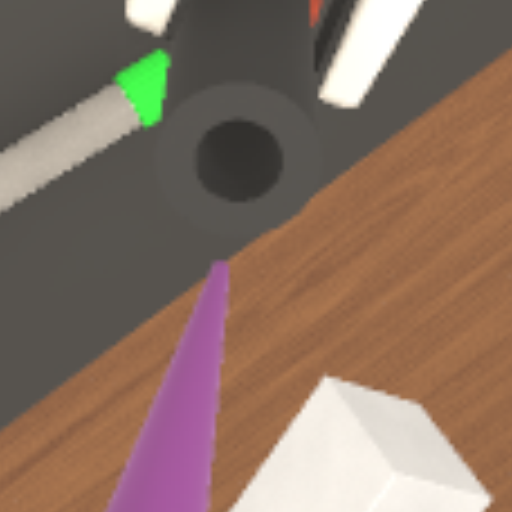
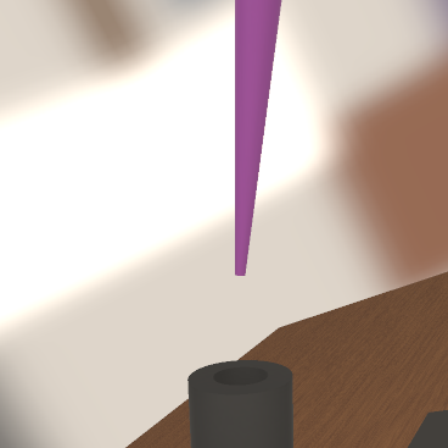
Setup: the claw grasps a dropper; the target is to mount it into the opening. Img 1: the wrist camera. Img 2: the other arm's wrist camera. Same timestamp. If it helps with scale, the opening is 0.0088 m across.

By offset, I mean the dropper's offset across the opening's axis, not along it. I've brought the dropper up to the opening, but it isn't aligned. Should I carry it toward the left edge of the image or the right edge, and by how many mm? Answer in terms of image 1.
The right edge, 1.3 mm
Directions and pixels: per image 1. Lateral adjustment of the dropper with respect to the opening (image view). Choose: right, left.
Right
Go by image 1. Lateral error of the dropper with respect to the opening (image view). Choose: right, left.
Left
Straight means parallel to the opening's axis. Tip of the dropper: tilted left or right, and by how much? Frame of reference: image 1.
Right by 5°
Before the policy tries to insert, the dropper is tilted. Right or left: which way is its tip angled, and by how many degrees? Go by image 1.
Right, 5 degrees
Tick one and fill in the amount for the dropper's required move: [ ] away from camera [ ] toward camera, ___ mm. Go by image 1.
Toward camera, 4.3 mm
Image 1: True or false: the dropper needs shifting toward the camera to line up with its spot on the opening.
True
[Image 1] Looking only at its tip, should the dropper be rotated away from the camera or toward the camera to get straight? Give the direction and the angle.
Toward the camera, 2°
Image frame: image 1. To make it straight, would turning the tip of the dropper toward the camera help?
Yes
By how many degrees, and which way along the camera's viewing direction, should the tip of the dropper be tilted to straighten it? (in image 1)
2° toward the camera
